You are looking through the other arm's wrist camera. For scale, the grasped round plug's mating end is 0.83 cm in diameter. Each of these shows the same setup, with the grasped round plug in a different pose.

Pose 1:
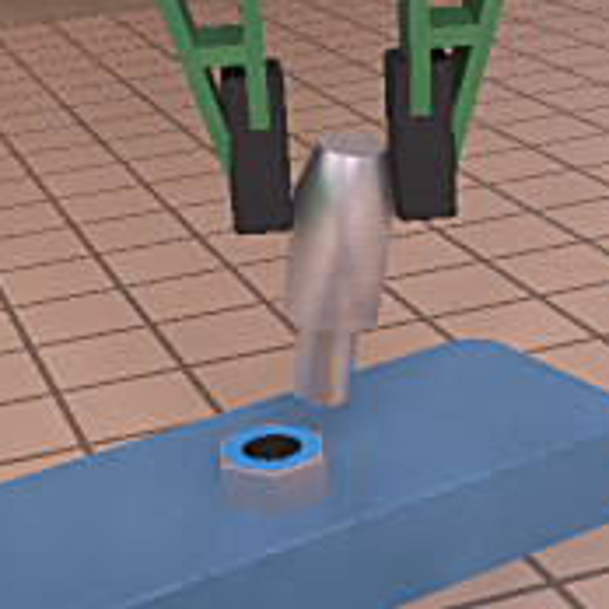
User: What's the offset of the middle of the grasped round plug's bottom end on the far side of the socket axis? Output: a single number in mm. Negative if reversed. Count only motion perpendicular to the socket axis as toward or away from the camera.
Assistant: -1.0

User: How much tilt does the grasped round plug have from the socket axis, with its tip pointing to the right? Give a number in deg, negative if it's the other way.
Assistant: -9
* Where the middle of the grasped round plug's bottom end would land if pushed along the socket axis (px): [322, 447]
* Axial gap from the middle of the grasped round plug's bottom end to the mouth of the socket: 7.8 mm

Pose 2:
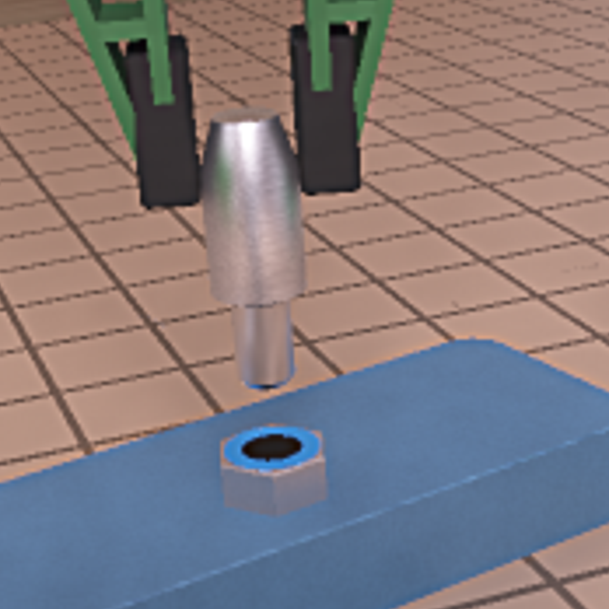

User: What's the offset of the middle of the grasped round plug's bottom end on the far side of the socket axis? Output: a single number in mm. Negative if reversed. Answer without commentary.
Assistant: 0.0

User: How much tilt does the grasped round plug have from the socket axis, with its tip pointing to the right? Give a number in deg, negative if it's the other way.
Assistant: 0
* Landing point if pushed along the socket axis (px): [272, 447]
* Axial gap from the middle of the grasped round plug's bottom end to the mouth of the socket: 10.5 mm

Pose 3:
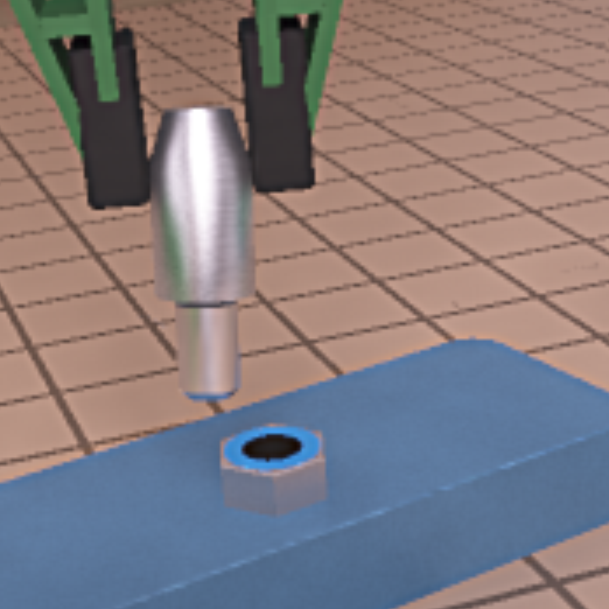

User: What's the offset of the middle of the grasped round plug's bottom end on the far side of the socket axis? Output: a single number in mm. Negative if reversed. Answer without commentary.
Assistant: -9.8

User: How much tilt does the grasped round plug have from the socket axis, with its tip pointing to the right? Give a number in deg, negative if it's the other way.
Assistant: -3
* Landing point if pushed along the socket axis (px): [218, 483]
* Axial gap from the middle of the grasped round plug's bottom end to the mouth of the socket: 13.3 mm

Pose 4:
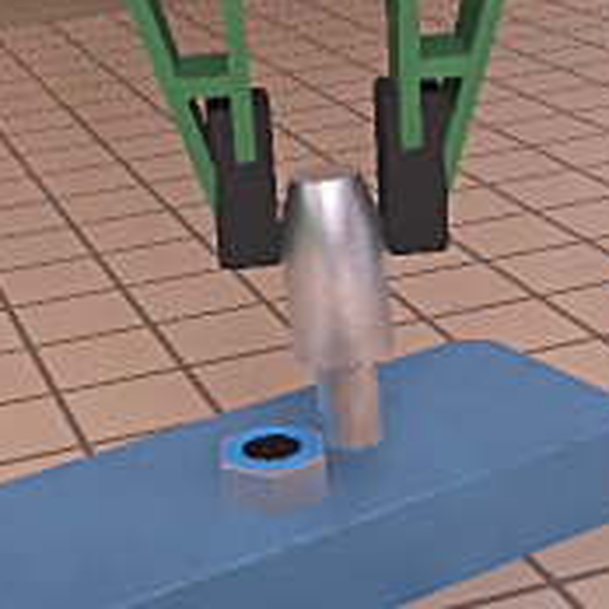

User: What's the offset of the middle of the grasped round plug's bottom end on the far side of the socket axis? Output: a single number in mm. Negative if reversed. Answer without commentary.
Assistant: -11.3

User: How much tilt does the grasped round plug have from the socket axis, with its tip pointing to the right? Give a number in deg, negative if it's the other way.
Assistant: 3
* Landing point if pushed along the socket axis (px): [356, 477]
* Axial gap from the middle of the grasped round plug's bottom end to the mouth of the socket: 5.3 mm

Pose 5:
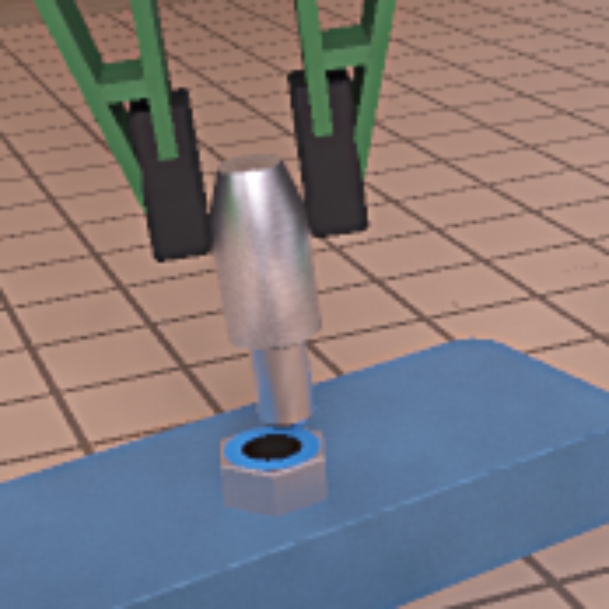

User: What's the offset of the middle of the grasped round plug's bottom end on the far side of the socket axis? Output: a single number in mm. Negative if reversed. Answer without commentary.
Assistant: 0.3

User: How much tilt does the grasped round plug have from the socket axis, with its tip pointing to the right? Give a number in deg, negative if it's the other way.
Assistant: 4
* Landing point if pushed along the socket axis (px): [290, 445]
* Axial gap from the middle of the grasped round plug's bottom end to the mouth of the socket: 4.0 mm

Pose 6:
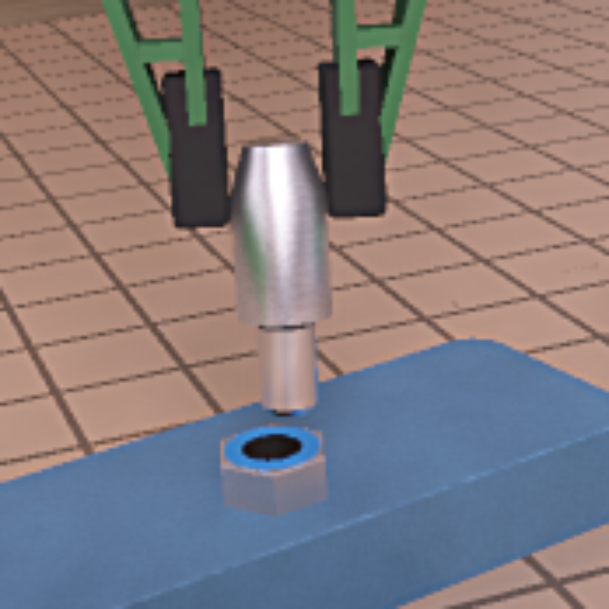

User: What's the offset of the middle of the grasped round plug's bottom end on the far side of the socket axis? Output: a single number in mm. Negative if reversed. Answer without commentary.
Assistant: 0.8

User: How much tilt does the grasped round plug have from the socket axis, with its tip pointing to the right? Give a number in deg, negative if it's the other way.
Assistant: -1
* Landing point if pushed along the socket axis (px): [293, 443]
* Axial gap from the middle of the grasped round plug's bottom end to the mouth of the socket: 5.3 mm
